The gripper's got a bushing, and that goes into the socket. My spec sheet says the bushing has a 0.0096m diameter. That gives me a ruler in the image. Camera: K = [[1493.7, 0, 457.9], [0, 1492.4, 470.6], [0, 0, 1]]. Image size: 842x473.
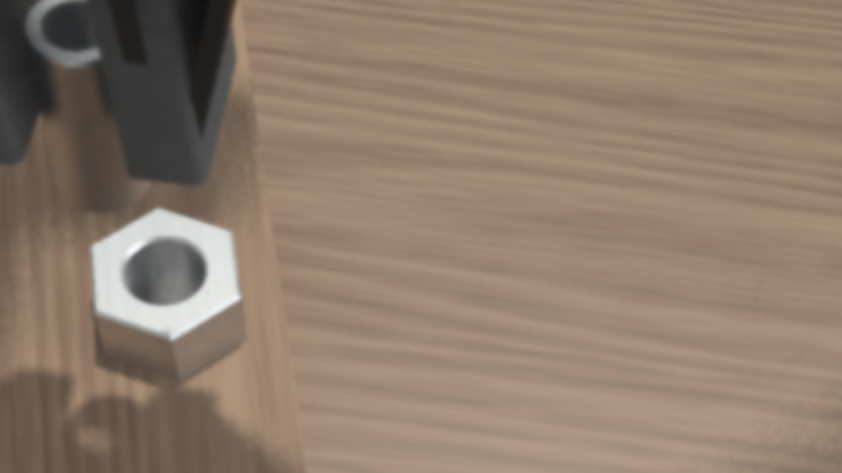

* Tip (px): (103, 176)
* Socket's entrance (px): (164, 270)
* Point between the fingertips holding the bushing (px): (95, 107)
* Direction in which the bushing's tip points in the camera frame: [-0.09, 0.49, 0.86]
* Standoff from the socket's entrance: 28.7 mm
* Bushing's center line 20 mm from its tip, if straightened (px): (68, 30)

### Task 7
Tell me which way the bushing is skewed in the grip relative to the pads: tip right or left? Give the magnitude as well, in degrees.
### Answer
Left, 3°

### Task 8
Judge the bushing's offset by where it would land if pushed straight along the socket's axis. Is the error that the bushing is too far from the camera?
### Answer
No

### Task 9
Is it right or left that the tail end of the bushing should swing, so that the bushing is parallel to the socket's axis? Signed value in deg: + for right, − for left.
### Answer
-3
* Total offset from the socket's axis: 9.9 mm
